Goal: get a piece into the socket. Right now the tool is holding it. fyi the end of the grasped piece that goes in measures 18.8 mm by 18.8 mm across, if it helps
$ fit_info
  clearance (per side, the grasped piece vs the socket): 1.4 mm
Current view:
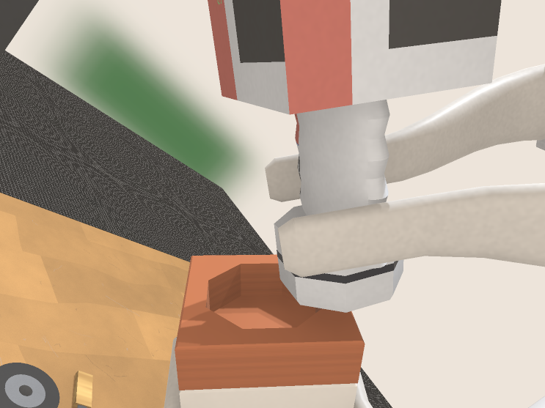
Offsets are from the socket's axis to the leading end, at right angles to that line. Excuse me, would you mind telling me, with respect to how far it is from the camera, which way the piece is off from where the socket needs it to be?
Too near the camera

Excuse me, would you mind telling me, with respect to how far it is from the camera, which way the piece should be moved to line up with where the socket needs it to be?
Farther from the camera

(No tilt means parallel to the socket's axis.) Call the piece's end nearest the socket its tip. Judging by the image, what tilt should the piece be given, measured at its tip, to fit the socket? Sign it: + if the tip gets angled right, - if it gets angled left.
-8°

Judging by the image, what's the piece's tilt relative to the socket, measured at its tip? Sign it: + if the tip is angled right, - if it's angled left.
8°

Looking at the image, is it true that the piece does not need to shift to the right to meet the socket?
Yes

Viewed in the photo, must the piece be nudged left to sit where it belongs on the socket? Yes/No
Yes

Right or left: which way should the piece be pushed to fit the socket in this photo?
It should be pushed to the left.

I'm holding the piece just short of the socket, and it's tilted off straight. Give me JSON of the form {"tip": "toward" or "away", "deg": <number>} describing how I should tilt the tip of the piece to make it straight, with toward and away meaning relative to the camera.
{"tip": "away", "deg": 2}

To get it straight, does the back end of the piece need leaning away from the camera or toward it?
Toward the camera

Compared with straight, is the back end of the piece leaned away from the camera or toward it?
Away from the camera
